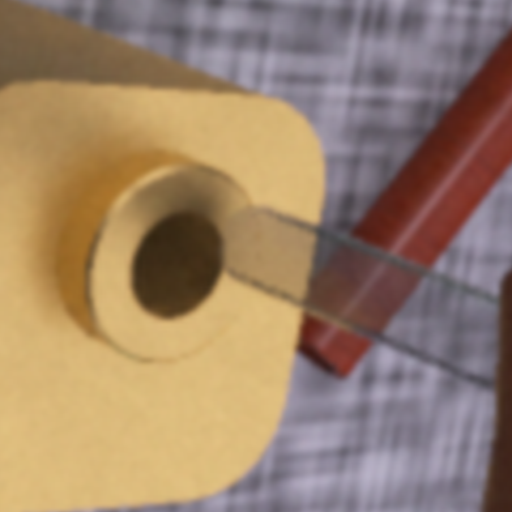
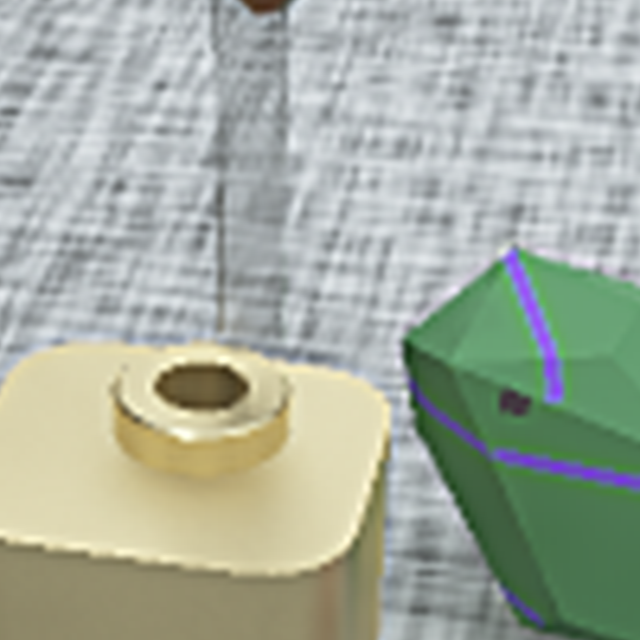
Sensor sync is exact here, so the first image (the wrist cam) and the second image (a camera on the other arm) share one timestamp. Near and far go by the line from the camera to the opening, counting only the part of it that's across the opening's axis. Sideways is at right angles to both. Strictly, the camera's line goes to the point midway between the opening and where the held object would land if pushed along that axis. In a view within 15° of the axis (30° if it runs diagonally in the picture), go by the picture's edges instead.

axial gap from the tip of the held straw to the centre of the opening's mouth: 4.0 mm
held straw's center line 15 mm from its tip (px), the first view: (364, 289)

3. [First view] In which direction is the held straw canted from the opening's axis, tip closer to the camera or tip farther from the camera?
farther

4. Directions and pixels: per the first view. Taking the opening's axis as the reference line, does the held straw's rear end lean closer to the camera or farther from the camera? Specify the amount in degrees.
2 degrees closer
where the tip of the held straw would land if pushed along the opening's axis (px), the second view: (249, 375)
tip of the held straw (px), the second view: (250, 339)
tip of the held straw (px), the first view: (253, 243)
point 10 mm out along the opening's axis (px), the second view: (202, 295)

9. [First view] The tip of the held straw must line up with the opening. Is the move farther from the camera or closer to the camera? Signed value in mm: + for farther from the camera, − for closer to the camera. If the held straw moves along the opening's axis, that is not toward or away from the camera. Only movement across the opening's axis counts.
-2.8
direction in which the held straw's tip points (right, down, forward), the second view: [0.03, 0.86, 0.50]
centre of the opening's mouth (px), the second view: (201, 386)
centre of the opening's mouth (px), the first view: (178, 265)
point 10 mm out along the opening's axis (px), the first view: (250, 300)
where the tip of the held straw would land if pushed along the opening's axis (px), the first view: (224, 230)
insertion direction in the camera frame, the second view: [0.02, 0.84, 0.54]
